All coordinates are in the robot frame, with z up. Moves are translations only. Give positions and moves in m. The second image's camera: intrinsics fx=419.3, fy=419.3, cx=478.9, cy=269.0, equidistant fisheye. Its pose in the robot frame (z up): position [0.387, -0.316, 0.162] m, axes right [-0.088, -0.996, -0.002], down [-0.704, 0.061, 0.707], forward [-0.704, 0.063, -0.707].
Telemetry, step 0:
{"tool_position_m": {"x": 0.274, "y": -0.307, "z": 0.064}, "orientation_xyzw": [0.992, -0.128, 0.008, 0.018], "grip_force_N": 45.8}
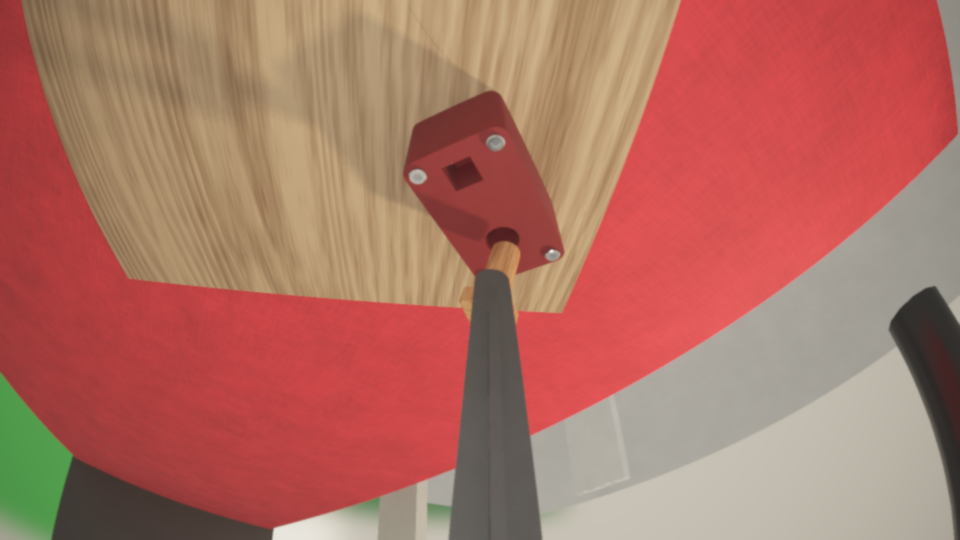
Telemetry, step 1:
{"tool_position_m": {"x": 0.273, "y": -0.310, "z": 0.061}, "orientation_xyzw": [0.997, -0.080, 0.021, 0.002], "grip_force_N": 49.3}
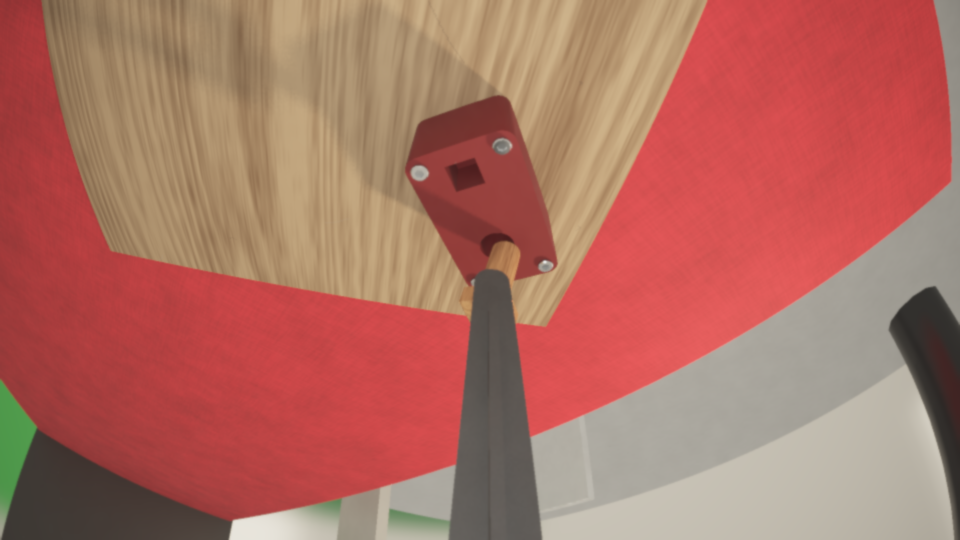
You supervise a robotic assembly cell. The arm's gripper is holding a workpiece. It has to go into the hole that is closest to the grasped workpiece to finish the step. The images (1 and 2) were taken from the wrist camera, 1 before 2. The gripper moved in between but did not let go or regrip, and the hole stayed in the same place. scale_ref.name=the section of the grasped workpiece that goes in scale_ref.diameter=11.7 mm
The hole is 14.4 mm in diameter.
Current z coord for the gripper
0.061
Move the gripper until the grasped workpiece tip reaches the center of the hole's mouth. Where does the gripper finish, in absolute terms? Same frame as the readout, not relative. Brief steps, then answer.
Now at {"x": 0.273, "y": -0.310, "z": 0.061}
Move by {"x": 0.001, "y": 0.003, "z": -0.004}
x: 0.273 + 0.001 = 0.274
y: -0.310 + 0.003 = -0.307
z: 0.061 - 0.004 = 0.057
=> {"x": 0.274, "y": -0.307, "z": 0.057}
